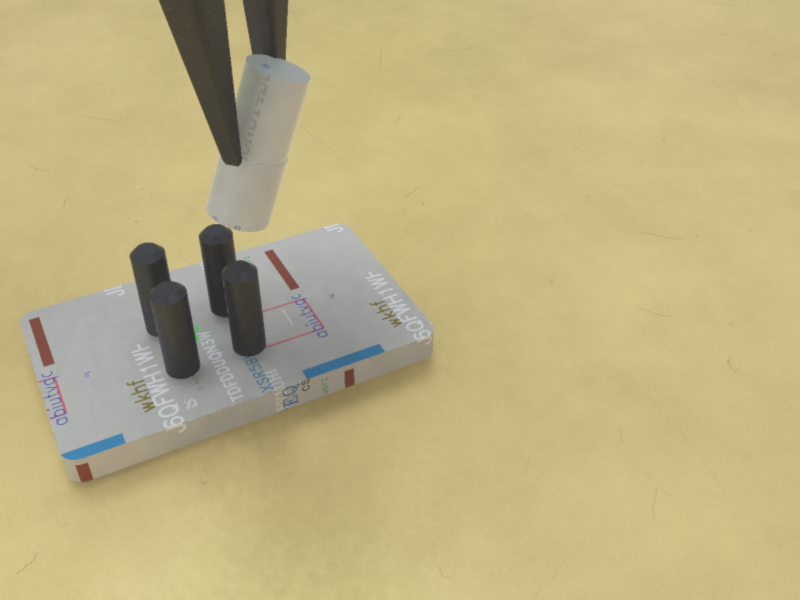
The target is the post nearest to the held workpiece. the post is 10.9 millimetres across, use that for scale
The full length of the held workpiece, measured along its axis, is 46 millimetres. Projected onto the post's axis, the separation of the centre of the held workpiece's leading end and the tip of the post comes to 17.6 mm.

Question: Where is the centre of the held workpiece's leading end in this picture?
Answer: [237, 215]

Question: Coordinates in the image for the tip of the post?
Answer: [238, 266]

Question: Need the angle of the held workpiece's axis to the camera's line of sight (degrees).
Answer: 64 degrees

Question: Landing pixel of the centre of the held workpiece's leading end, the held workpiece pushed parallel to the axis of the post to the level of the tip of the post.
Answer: [243, 263]

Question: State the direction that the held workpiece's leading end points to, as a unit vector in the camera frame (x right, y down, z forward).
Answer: [-0.33, 0.82, 0.47]

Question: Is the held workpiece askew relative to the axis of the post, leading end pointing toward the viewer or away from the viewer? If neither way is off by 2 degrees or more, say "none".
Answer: toward

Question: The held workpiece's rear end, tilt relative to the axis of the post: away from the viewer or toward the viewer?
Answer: away

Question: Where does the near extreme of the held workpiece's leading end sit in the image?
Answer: [240, 231]

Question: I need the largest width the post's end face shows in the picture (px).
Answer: 23 px

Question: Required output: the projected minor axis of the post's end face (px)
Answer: 13 px

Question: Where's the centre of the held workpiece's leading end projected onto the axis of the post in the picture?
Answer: [232, 218]

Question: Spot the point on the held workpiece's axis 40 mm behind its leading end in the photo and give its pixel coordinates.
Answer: [273, 88]
